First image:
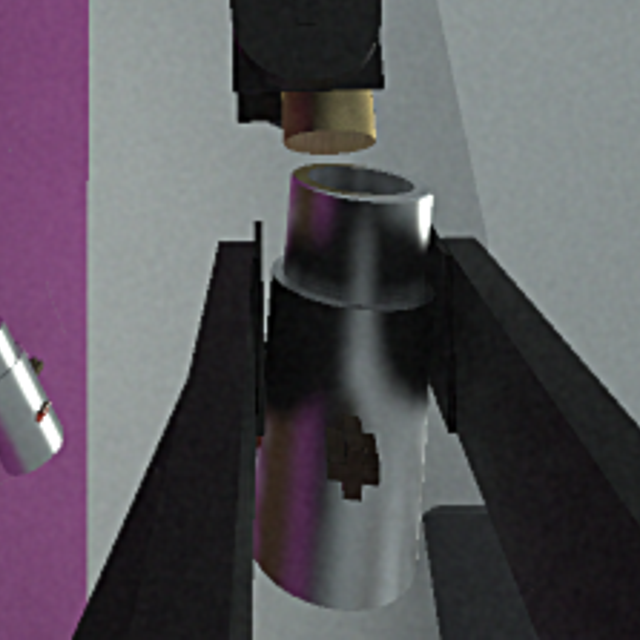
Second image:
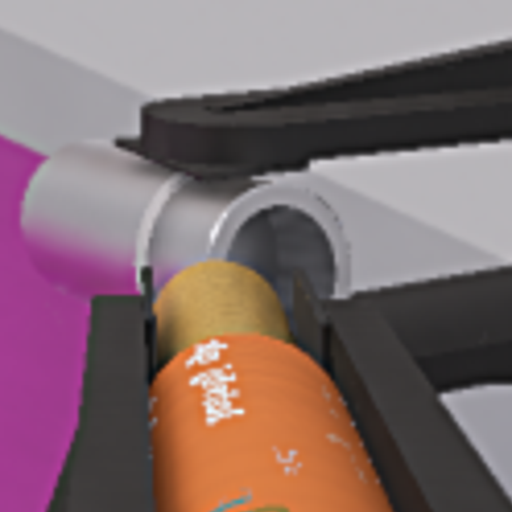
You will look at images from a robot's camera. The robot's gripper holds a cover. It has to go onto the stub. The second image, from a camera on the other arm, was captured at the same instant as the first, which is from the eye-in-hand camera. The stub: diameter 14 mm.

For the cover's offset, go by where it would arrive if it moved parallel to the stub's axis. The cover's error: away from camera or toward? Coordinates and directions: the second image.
Toward the camera.

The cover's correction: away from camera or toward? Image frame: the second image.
Away from the camera.

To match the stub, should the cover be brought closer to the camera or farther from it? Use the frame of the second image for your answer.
Farther

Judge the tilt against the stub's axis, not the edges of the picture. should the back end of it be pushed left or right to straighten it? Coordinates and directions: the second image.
right

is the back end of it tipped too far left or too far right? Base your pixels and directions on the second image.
left

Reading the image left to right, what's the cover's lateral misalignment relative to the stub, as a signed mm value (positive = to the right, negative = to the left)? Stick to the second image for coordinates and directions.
+8.2 mm

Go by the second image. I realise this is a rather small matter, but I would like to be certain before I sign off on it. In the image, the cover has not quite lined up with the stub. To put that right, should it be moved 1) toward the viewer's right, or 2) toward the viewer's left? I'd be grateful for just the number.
2
